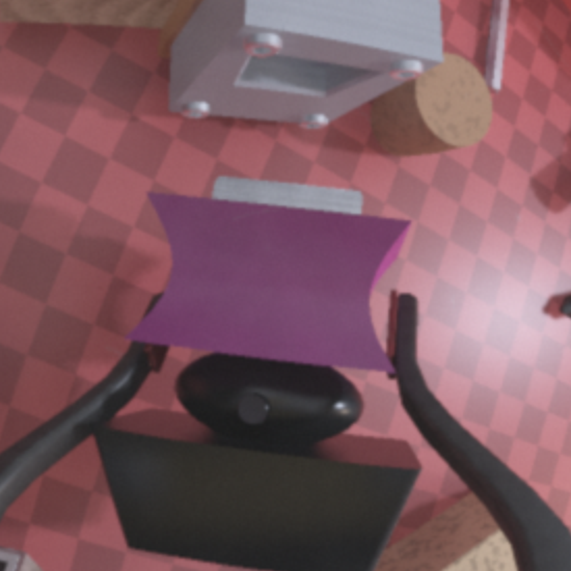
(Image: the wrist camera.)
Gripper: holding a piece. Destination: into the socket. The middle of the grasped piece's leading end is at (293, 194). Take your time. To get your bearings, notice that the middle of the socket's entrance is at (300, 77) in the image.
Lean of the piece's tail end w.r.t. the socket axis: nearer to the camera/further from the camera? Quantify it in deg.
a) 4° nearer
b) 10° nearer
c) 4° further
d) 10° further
a
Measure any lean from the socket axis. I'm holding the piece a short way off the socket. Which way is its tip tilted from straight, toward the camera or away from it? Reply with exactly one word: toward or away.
away
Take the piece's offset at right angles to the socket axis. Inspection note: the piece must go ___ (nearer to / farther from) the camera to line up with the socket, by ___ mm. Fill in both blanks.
Farther from, 6 mm
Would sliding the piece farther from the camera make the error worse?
No
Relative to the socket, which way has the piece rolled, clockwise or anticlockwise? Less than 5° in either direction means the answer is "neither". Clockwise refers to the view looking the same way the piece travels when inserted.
Anticlockwise
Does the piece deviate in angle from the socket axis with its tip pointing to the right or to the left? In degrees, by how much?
Right, 9°
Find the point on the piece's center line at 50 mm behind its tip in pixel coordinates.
(262, 452)
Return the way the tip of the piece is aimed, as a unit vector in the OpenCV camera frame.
[0.10, -0.99, 0.12]
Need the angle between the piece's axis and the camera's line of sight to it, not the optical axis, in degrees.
77°
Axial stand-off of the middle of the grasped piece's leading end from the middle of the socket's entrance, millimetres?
27 mm
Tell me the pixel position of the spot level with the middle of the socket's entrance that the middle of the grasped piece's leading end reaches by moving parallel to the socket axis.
(292, 67)
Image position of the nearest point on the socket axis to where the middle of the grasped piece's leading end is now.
(301, 199)
